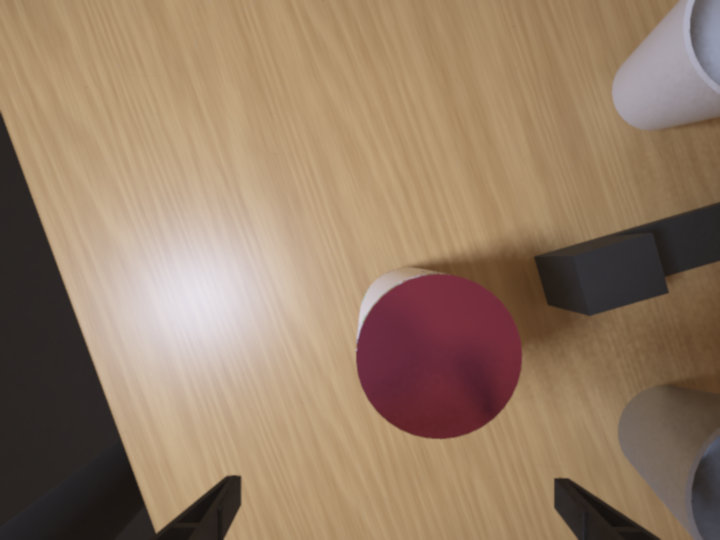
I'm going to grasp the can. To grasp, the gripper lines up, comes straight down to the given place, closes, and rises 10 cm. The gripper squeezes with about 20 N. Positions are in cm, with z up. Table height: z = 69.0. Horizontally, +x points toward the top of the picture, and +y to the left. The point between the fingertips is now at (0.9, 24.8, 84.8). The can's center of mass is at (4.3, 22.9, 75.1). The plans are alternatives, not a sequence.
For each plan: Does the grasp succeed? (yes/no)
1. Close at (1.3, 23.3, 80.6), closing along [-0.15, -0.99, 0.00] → no
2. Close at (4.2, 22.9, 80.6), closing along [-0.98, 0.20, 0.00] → yes
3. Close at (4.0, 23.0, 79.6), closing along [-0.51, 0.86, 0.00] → yes
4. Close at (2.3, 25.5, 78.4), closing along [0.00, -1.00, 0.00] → no
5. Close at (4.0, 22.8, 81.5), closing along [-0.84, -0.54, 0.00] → no
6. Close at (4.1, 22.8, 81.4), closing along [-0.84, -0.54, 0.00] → no
